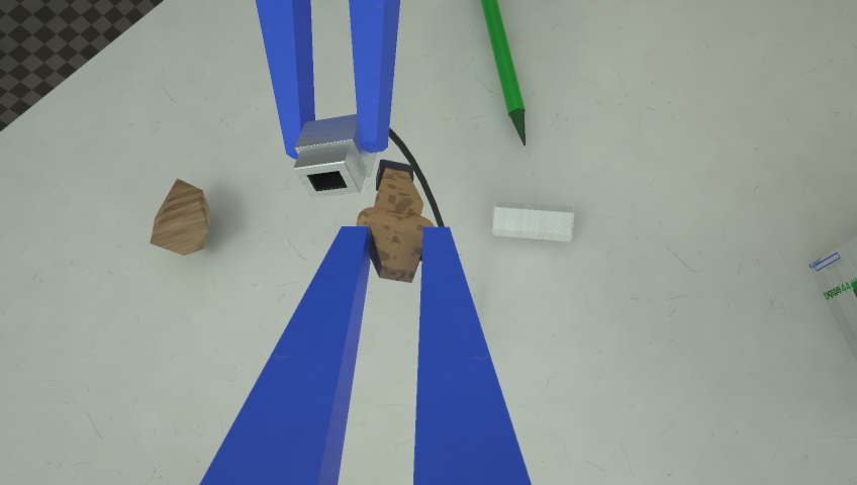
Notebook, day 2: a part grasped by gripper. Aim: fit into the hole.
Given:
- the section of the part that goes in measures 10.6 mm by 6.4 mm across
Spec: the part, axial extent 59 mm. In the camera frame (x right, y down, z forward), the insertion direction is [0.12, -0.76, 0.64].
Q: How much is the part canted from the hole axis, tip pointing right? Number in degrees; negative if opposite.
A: -5
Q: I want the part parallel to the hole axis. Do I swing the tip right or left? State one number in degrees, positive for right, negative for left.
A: 5
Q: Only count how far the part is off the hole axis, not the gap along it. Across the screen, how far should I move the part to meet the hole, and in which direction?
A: 20.3 mm to the left
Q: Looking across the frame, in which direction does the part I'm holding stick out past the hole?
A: To the right.
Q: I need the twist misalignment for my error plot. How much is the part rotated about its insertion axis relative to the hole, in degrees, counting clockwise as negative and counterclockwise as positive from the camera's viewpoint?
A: -29°
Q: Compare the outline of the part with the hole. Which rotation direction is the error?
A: Clockwise
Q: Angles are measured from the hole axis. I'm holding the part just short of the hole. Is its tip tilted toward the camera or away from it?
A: Away from the camera.
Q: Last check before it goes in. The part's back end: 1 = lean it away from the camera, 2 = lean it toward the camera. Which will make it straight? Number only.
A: 1
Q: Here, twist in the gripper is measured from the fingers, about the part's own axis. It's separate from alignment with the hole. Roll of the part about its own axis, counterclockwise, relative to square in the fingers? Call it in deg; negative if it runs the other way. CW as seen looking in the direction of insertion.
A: -14
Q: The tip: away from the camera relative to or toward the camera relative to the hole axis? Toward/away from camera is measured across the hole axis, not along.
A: toward
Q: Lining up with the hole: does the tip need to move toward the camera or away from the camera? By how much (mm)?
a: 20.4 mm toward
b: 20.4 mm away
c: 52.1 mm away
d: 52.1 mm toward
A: b
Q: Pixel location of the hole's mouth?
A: (327, 181)
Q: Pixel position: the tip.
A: (394, 168)
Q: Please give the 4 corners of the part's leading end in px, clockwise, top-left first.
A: (383, 159), (408, 164), (405, 177), (380, 173)
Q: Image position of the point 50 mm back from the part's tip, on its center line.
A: (396, 254)
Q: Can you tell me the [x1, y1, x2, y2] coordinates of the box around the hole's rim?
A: [308, 172, 345, 190]
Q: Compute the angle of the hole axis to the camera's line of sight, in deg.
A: 47 degrees
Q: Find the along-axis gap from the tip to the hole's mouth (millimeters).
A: 5.5 mm
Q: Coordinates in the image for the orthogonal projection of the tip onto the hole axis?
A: (323, 192)
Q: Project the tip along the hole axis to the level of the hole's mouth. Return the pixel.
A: (396, 157)
